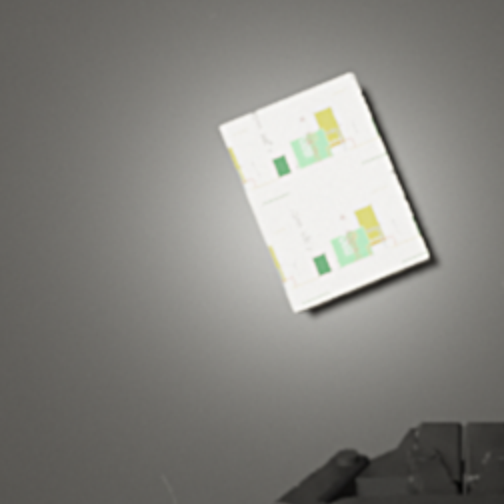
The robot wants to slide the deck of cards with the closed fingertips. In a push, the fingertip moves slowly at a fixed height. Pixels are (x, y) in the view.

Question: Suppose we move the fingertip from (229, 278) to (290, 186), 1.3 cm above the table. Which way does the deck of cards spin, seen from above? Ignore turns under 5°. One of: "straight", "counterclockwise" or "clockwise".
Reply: clockwise
